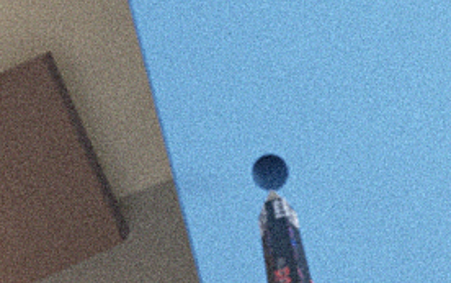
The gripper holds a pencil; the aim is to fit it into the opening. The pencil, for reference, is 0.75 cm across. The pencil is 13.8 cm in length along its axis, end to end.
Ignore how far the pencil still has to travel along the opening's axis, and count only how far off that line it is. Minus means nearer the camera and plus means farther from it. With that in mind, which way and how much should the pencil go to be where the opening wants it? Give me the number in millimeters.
-2 mm
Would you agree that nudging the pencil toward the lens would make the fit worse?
No
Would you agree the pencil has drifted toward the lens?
No
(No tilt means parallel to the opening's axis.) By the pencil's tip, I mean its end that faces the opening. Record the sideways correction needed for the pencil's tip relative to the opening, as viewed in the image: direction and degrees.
Right, 3°
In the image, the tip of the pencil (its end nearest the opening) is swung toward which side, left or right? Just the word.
left
